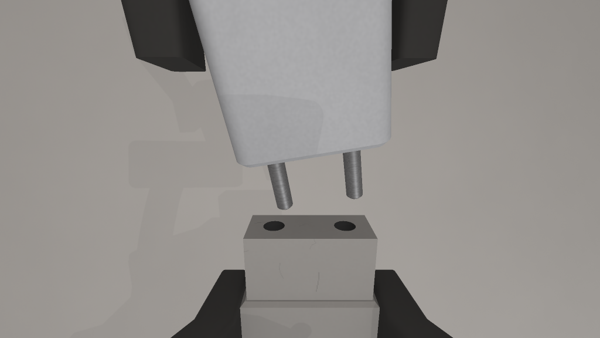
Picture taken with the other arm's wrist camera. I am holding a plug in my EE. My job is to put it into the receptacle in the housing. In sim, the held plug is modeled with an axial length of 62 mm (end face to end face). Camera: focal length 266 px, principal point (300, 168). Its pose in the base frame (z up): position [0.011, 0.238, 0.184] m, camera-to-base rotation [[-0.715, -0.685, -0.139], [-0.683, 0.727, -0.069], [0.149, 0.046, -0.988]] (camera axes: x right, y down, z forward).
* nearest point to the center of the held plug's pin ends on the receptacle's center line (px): (309, 204)

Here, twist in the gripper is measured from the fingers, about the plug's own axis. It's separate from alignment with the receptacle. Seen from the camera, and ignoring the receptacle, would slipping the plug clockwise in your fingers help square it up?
No

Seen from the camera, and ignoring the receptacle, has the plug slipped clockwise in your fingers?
Yes
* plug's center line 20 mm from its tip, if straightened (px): (321, 126)

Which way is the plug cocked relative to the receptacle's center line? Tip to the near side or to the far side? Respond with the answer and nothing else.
far side

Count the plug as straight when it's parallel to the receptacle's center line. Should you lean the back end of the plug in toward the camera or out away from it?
away

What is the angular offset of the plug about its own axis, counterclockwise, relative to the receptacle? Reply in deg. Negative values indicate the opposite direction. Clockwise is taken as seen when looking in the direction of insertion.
1

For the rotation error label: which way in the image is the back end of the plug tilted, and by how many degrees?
Left, 8°

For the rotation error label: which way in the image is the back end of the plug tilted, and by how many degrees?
Left, 8°
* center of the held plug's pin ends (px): (319, 200)

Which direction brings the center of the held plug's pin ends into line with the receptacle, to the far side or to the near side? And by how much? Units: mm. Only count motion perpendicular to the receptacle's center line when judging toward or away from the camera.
3 mm to the near side
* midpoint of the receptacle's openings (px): (309, 225)
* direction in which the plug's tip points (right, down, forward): [0.15, 0.87, 0.46]

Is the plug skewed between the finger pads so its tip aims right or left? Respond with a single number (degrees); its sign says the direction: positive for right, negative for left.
10

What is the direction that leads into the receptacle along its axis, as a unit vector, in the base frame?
[-0.70, 0.69, -0.21]

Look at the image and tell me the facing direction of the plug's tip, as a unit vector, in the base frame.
[-0.77, 0.50, -0.40]
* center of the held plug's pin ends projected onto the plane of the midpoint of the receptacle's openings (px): (319, 221)

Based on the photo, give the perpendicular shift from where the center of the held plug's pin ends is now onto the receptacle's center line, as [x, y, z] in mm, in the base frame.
[1.9, 2.5, 1.9]

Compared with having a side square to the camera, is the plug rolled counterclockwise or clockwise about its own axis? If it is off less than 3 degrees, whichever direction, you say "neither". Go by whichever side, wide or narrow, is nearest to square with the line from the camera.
neither
